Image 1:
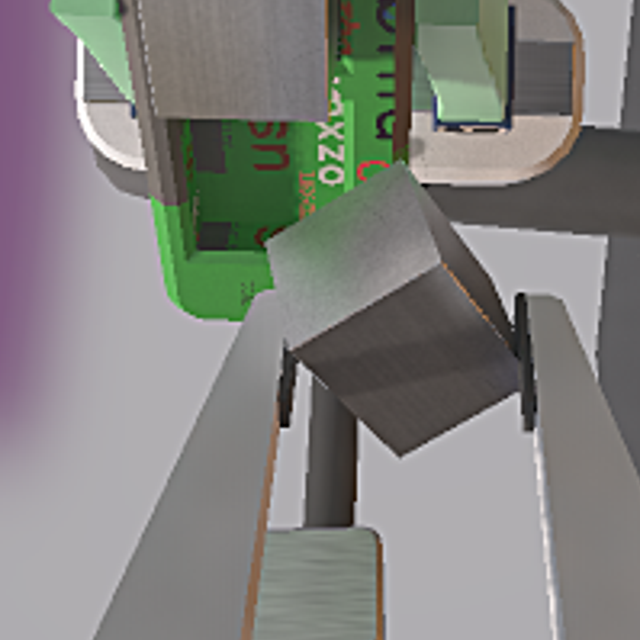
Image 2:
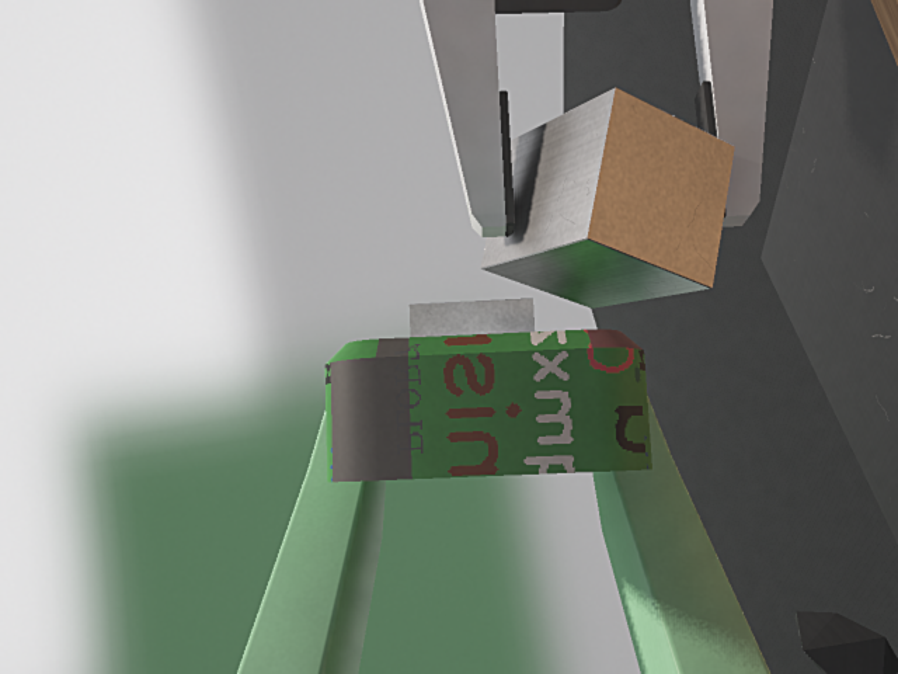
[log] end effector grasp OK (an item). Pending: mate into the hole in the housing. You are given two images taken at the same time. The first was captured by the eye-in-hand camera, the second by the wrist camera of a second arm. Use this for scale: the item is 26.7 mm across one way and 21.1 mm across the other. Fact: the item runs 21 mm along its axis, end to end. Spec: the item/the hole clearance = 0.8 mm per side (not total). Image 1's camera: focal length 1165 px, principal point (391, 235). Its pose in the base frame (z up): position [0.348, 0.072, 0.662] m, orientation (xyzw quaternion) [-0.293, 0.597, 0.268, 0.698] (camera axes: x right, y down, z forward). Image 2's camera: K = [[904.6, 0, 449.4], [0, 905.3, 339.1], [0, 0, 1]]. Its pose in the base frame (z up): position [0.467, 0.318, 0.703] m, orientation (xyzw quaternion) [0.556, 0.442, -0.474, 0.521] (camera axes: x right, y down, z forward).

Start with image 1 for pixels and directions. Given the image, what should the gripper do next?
Swing the item's rear end 13.6° left and 4.9° to the far side, pivoting on its leading end. Turn it 30.5° clockwise, as seen from its rear end. Move the item 17.5 mm left and 1.7 mm to the near side. Then push it straight in.

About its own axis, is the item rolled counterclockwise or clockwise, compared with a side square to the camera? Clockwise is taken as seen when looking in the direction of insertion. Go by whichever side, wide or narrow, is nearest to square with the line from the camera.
Counterclockwise

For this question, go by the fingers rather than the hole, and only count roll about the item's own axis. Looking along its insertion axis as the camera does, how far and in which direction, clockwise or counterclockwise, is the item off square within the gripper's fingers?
It's 30.2° counterclockwise off square in the fingers.

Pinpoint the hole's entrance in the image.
(264, 186)

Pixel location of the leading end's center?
(382, 260)

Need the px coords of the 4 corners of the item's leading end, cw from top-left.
(264, 241), (401, 157), (491, 278), (366, 350)

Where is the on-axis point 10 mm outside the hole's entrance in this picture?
(256, 234)

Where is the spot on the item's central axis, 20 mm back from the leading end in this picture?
(417, 362)

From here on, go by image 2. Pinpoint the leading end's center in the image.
(589, 278)

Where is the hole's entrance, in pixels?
(472, 362)

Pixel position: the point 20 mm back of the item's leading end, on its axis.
(613, 148)

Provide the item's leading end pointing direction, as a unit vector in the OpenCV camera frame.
[-0.21, 0.96, -0.19]

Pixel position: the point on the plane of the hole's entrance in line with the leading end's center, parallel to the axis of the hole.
(594, 354)

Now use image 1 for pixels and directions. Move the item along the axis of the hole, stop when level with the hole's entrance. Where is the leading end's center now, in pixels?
(385, 208)

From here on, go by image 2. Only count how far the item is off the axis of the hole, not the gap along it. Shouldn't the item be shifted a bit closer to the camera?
No

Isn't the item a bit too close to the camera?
Yes
